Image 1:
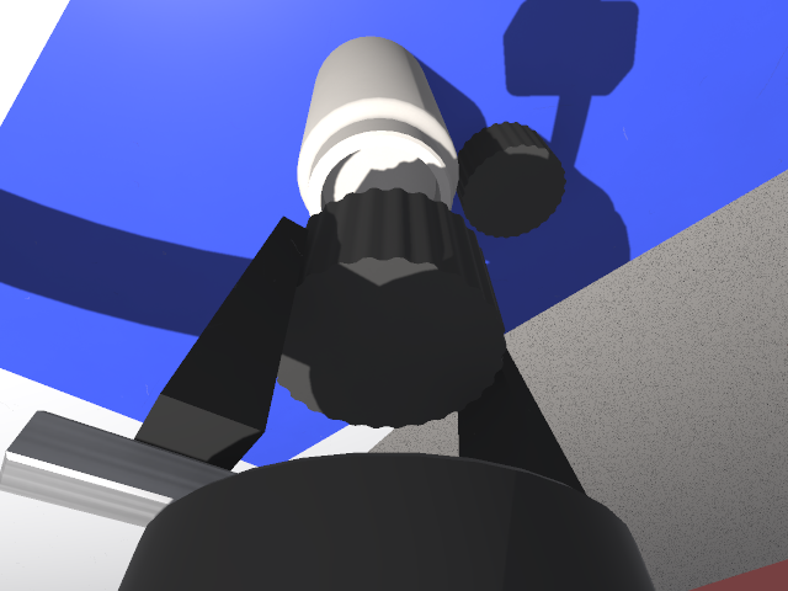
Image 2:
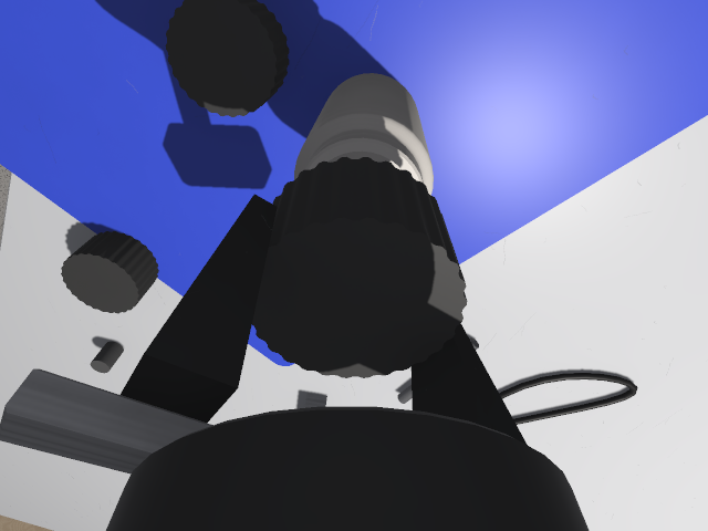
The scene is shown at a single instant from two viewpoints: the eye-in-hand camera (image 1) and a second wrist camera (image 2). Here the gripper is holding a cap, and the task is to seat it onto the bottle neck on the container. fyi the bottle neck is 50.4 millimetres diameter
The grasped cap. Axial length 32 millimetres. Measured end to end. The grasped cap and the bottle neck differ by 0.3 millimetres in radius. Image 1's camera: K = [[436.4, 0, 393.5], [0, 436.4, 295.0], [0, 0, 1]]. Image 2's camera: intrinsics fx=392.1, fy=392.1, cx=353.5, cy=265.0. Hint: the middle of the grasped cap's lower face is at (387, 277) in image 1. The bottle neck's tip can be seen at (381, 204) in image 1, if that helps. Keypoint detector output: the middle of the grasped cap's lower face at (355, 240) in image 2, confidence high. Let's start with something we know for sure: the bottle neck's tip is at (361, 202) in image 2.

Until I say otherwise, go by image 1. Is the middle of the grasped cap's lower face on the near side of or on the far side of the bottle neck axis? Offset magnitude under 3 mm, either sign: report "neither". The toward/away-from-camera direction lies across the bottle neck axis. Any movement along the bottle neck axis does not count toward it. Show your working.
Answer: Image 1: leading end at (387, 277), bottle neck at (381, 204)
Image 2: leading end at (355, 240), bottle neck at (361, 202)
Let g be the gap along the axis, d the offset away from image 1's camera, and s the offset to the right in image 1
s ≈ -0.2 mm
In image 1 it looks 20.8 mm out along the axis: 0.5 g + 0.87 d = 20.8
In image 2 it looks 12.1 mm out along the axis: 0.44 g - 0.89 d + 0.14 s = 12.1
Solving: g = 35.1 mm, d = 3.7 mm
=> far side
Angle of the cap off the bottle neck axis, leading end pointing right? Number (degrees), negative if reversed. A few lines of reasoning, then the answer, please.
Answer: Leading end at (387, 277)
30 mm back along its center line: (385, 352)
If it were straight, that would be at (394, 357)
The difference has a component of 8.1 px left
At about 4.21 px/mm, that's 8.1 / 4.21 = 1.9 mm
Its tail end leans asin(1.9 / 30) = 4° that way, so its leading end points right
=> 4
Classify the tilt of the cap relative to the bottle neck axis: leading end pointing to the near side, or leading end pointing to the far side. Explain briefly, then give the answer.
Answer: Leading end at (387, 277)
30 mm back along its center line: (385, 352)
If it were straight, that would be at (394, 357)
The difference has a component of 5.2 px to the near side
At about 2.75 px/mm, that's 5.2 / 2.75 = 1.9 mm
Its tail end leans asin(1.9 / 30) = 4° that way, so its leading end points to the far side
=> far side
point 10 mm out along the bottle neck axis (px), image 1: (382, 220)
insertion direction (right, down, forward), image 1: [-0.07, -0.67, 0.74]
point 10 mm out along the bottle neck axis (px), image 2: (359, 214)
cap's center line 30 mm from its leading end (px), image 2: (355, 307)
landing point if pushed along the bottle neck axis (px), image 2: (361, 193)
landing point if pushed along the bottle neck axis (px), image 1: (381, 213)
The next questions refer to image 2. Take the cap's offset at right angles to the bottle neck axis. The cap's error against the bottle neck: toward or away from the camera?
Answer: Toward
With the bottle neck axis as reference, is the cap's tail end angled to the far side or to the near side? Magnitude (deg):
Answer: far side, 3°
